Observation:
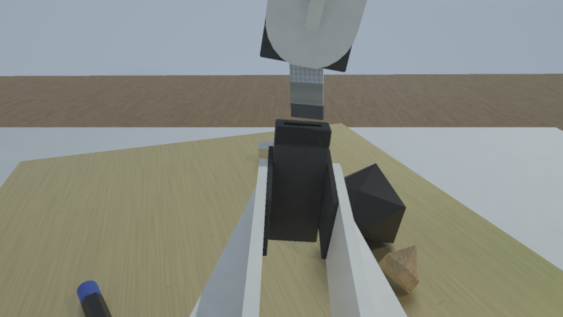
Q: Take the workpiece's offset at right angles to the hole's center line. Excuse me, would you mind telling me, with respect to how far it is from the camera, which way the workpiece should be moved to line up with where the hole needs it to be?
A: Farther from the camera

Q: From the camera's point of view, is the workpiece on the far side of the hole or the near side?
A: The near side

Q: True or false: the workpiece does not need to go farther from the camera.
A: False

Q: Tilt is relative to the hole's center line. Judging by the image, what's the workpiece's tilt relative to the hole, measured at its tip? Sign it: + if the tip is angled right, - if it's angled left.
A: 7°

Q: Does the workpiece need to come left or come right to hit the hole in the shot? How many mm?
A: Left, 1.0 mm

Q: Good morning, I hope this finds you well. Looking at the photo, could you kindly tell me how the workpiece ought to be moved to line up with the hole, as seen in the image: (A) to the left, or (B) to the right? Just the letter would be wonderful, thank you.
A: A

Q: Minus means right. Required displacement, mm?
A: 1.0 mm

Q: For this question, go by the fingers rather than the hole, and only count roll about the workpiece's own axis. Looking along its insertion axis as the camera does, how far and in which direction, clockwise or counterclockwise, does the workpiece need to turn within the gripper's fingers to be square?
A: It needs to turn 27° counterclockwise in the fingers.

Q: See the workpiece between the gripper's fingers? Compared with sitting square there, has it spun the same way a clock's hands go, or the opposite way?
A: It has spun the same way as a clock's hands, by 27°.

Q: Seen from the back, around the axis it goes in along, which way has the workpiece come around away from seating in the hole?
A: Clockwise

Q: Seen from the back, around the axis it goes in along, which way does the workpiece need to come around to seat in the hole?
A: Counterclockwise
